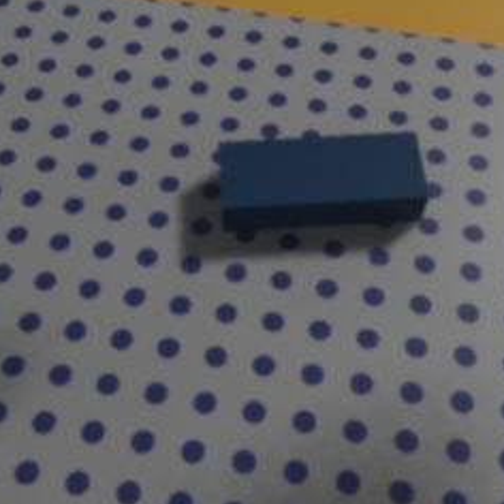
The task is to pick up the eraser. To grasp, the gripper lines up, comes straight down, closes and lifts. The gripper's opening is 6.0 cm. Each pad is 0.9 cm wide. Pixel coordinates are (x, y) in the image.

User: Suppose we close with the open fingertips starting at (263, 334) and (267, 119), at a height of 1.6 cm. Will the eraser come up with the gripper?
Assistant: No
